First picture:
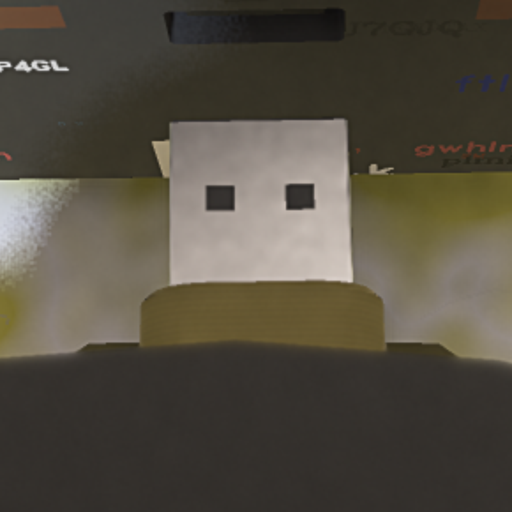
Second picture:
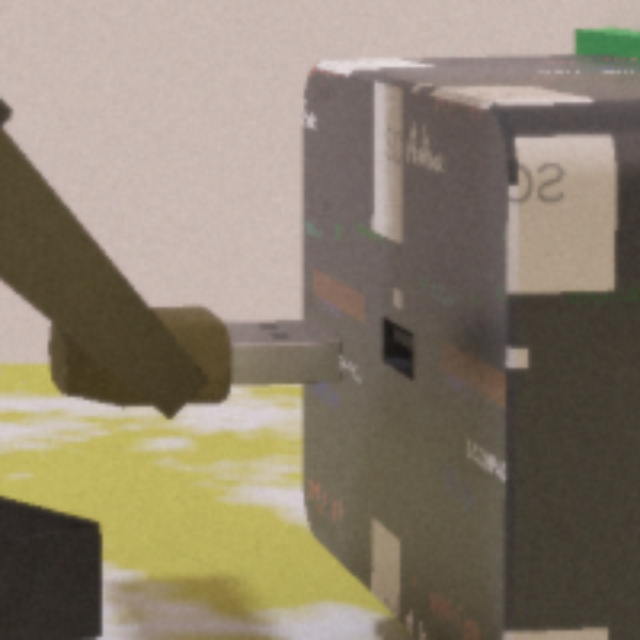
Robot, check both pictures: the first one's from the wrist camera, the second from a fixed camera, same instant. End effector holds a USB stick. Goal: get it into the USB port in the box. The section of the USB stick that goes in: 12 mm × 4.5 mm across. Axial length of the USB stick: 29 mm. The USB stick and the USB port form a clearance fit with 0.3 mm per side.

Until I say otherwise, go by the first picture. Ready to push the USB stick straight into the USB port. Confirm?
Yes. It's lined up and straight, so guide it straight in.
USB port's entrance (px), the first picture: (255, 26)
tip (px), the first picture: (259, 130)
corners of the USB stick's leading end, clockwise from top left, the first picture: (169, 118), (348, 115), (344, 141), (174, 144)
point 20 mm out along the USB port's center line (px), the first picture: (255, 301)
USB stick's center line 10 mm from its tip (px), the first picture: (261, 269)
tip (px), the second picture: (326, 350)
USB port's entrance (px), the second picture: (397, 348)
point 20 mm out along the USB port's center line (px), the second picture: (214, 354)
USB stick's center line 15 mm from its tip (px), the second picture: (188, 354)
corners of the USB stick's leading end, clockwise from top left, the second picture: (312, 319), (341, 340), (341, 383), (311, 359)
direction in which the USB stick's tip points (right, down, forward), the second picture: [0.99, -0.03, 0.10]
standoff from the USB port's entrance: 7.9 mm
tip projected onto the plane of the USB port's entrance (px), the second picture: (398, 347)
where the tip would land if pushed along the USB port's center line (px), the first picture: (259, 26)
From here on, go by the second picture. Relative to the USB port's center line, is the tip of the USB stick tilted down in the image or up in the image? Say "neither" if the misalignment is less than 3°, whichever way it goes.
neither
